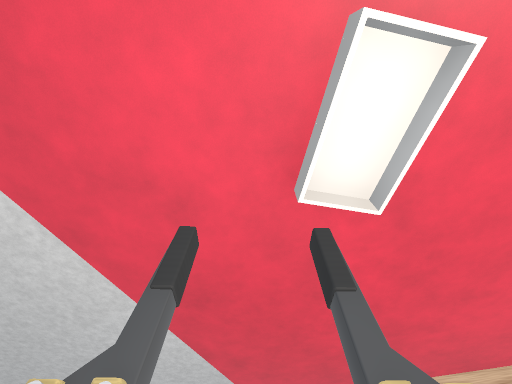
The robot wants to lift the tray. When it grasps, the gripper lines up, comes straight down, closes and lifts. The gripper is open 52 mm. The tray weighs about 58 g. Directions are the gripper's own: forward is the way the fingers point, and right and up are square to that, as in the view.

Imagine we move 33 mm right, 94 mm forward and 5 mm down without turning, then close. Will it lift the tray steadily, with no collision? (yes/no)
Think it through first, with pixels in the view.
Open fingertips: (263, 166) and (324, 167)
Their height above the table: 13 mm
Way in: clear.
The fingers overlap it by 10 mm from their tips.
Width at the pads: 6 mm
Once gripped, the pads press on it head-on.
Weight: about 58 g
Center of mass: (365, 130), 53 mm horizontally from the middle of where it's gripped
The pads can hold that.
Answer: yes

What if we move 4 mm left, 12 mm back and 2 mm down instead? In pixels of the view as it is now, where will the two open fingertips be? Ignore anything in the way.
(183, 258) and (307, 259)

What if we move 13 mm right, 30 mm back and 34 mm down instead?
(221, 345) and (344, 346)
